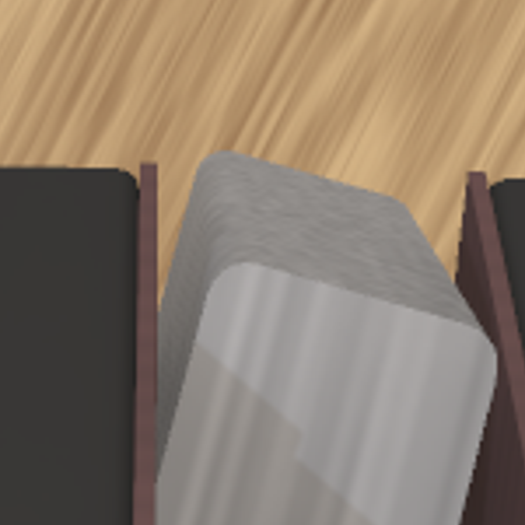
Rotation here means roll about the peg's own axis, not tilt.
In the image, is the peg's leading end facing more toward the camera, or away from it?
away
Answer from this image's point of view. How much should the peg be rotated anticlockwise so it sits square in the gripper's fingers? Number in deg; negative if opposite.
14
